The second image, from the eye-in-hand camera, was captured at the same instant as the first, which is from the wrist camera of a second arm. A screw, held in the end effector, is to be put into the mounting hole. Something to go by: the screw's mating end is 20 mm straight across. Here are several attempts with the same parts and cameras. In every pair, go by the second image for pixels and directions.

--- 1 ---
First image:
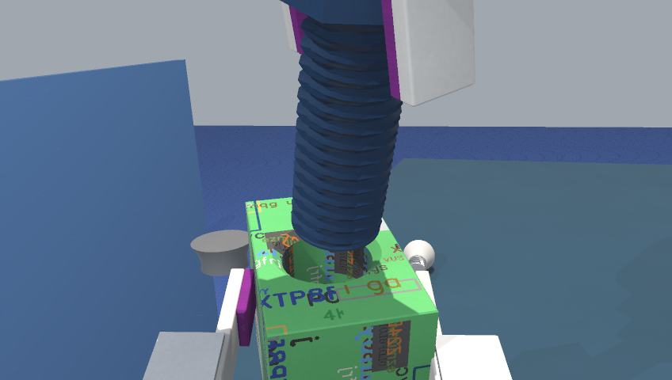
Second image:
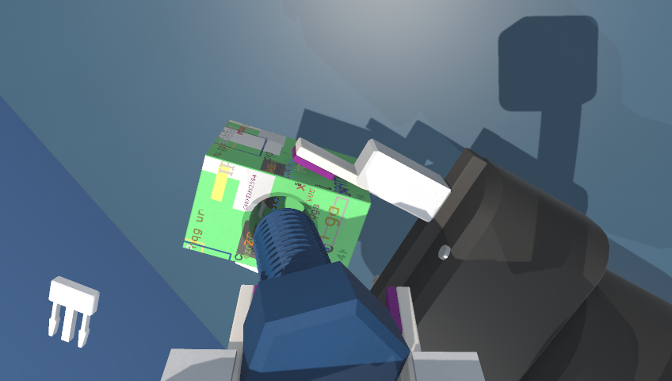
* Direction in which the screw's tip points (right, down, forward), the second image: [-0.21, -0.35, 0.91]

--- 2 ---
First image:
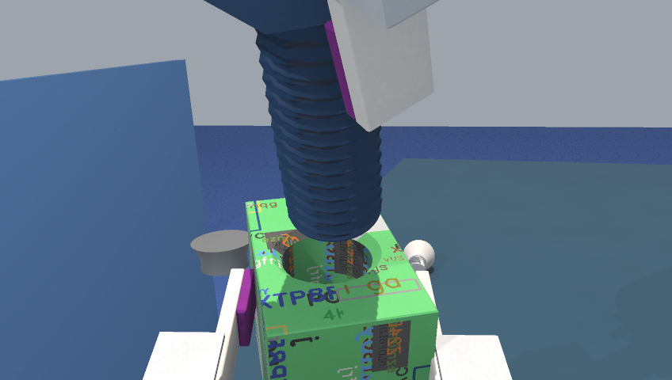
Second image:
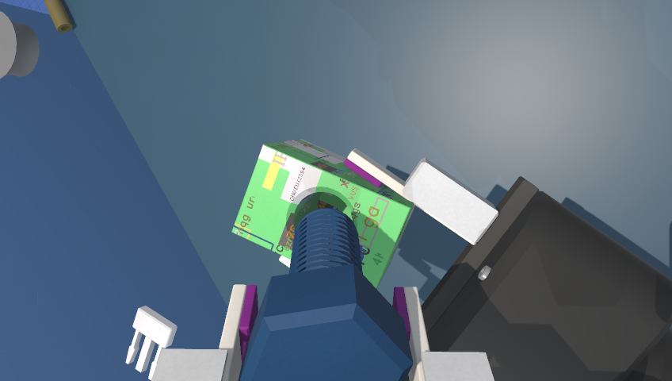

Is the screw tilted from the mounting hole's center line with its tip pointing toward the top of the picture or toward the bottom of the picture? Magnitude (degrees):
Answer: 13° up
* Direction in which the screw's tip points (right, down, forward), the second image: [-0.01, -0.35, 0.94]

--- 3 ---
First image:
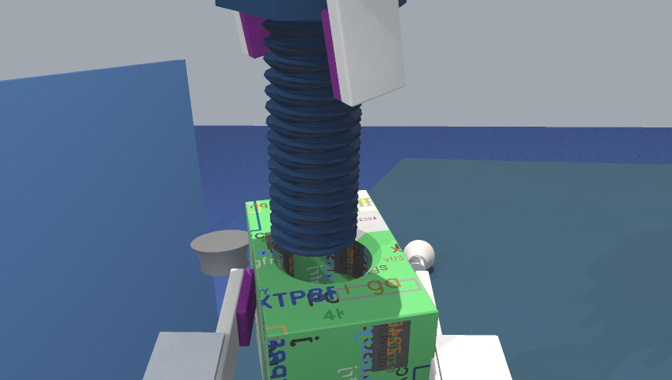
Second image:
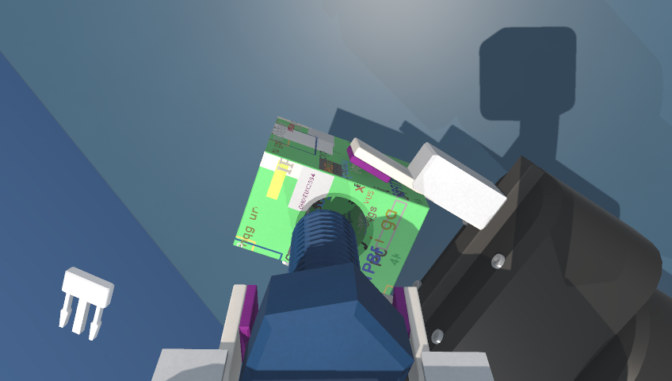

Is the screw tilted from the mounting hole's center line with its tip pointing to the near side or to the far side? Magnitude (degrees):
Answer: 1° to the far side
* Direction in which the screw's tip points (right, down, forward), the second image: [-0.02, -0.34, 0.94]

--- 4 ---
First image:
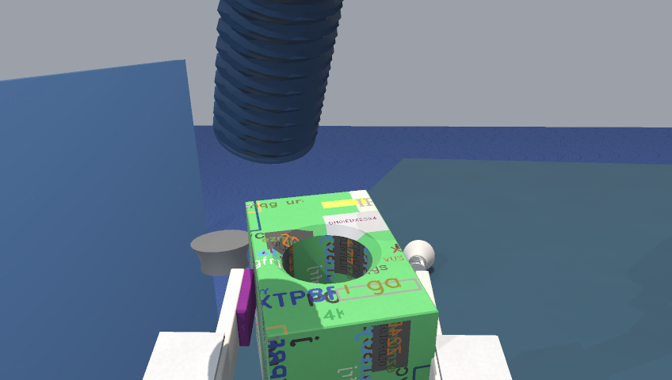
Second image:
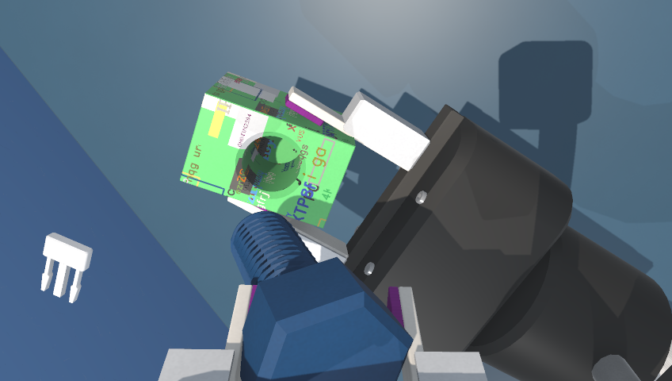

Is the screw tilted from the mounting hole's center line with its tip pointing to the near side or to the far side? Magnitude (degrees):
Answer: 6° to the far side
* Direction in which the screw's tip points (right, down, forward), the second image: [-0.34, -0.32, 0.88]
